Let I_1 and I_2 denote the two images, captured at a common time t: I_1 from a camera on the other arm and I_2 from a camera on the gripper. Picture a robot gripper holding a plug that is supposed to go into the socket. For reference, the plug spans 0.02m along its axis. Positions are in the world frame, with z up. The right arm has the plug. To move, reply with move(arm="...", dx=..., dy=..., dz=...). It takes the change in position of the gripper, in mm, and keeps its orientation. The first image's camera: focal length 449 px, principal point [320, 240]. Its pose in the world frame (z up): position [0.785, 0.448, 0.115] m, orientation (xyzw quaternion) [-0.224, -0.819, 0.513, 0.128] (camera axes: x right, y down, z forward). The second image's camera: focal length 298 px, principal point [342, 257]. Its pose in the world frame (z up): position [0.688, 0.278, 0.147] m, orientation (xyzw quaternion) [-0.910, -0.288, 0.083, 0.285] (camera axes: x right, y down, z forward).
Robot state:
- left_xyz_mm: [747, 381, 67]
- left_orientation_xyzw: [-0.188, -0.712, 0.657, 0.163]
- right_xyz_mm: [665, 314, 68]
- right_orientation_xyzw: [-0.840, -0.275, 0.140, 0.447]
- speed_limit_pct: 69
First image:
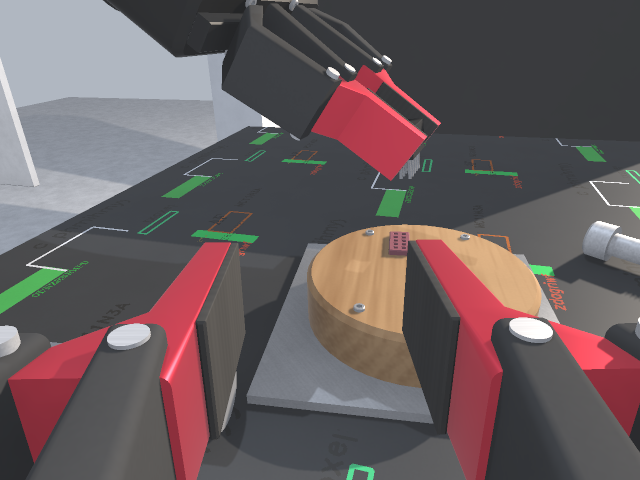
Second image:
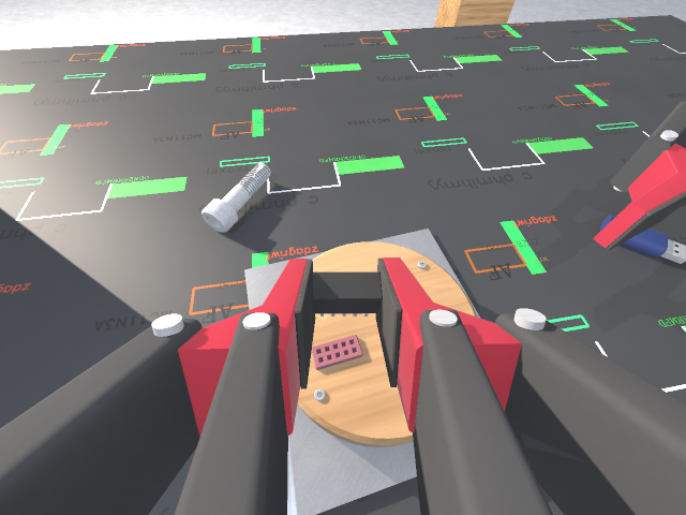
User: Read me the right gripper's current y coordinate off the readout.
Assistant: 314
